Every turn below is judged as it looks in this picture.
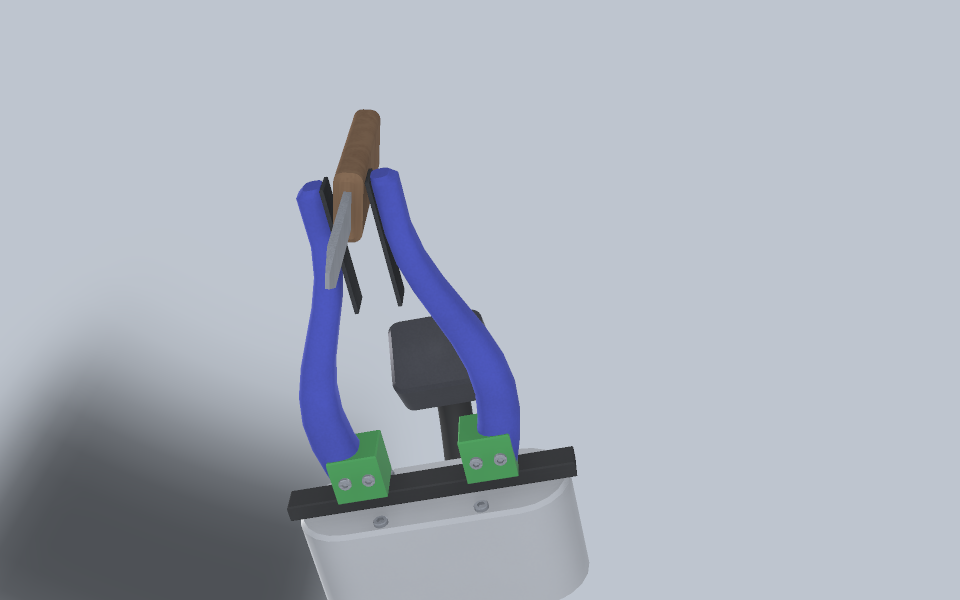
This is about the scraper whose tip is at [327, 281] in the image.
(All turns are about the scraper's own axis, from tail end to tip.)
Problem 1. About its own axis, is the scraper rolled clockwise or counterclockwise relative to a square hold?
clockwise
